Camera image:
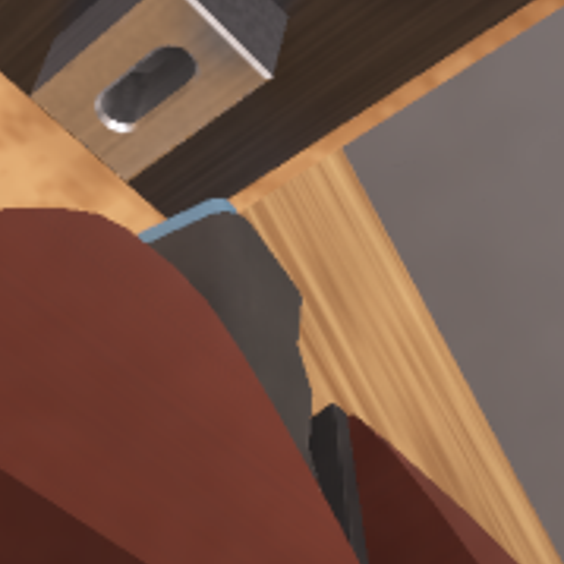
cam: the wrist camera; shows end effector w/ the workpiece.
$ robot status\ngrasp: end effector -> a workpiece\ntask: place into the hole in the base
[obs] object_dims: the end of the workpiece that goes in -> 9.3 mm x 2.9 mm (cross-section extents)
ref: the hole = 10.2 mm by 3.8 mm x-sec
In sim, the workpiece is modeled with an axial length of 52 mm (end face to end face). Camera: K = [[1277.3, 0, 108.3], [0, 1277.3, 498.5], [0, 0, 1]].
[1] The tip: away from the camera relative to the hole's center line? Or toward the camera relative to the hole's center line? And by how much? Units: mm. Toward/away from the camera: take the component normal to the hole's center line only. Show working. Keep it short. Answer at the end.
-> Tip at (184, 227), hole at (146, 90)
Gap along the axis ≈ 12.5 mm
Pushed straight in, it lands at (212, 128)
Its miss has a component of 15.9 px away from the camera
Scale that way ≈ 9.54 px/mm
Offset = 15.9 / 9.54 = 1.7 mm
Answer: Away, 1.7 mm
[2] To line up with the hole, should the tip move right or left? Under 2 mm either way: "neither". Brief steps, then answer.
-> Tip at (184, 227), hole at (146, 90)
Gap along the axis ≈ 12.5 mm
Pushed straight in, it lands at (212, 128)
Its miss has a component of 74.9 px right
Scale that way ≈ 11.73 px/mm
Offset = 74.9 / 11.73 = 6.4 mm
Answer: Left
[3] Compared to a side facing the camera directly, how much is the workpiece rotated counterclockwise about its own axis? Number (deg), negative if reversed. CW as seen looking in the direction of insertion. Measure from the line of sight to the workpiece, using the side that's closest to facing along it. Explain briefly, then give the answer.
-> Across its tip, its midline runs from (137, 248) to (231, 204)
Square to the camera, that would run from (130, 229) to (238, 224)
So it's rolled about 28° counterclockwise
Answer: 28
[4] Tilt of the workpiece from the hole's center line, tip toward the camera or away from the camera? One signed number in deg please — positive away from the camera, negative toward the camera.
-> 4
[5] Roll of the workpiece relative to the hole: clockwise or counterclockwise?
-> Clockwise
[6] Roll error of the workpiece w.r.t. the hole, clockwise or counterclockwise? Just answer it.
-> Clockwise
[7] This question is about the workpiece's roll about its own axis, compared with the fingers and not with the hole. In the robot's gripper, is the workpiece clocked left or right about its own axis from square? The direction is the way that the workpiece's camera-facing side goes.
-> Right
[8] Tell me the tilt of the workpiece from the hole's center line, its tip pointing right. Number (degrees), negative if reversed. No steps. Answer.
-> -12
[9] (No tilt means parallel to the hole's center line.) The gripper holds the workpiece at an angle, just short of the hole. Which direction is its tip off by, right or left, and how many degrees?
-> Left, 12 degrees
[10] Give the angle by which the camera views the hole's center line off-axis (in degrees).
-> 39°
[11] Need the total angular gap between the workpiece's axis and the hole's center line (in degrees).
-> 13°
